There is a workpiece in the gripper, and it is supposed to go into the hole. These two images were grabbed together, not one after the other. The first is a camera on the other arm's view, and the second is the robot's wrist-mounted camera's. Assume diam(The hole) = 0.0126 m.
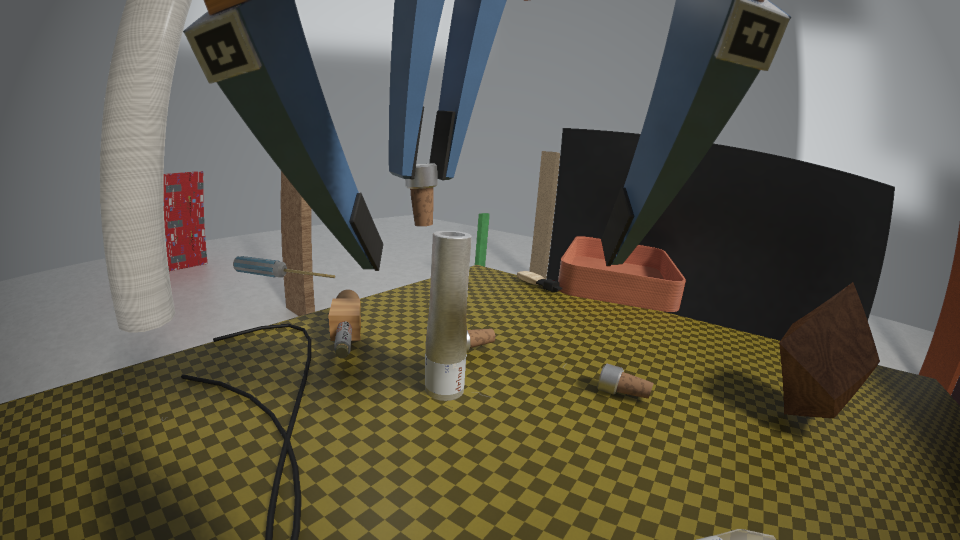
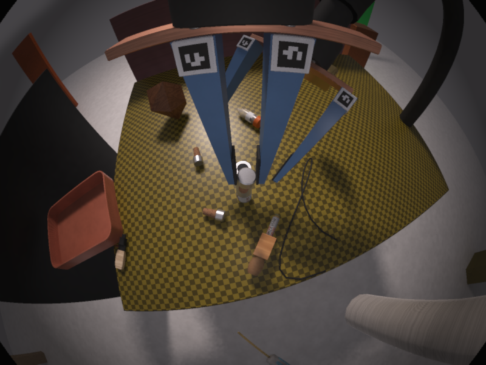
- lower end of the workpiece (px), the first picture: (423, 224)
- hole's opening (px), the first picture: (452, 234)
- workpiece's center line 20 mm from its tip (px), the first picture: (421, 187)
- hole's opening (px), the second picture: (242, 168)
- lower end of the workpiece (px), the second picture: (243, 188)
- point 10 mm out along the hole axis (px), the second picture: (242, 163)
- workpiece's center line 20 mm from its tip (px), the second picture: (245, 181)
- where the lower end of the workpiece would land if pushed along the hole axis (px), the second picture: (243, 189)
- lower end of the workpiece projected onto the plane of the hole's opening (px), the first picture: (423, 226)
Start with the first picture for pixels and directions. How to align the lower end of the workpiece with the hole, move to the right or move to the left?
right
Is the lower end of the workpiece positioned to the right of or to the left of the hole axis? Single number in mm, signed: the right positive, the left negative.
-14.9
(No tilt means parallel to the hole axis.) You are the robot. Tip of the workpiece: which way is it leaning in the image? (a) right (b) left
a
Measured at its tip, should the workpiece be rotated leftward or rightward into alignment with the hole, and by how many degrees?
Leftward, 6°
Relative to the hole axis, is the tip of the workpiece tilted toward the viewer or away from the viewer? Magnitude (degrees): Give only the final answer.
away, 3°
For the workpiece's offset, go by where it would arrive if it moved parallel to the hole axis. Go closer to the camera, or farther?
Closer.
